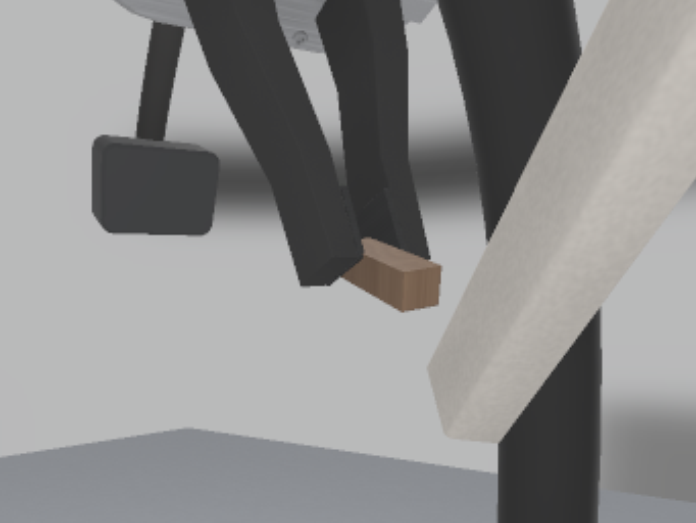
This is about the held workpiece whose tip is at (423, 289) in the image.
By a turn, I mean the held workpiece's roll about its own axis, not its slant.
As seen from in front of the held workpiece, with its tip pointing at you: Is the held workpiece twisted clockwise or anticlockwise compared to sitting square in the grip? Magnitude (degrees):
12° anticlockwise

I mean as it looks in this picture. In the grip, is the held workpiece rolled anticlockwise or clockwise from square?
Anticlockwise
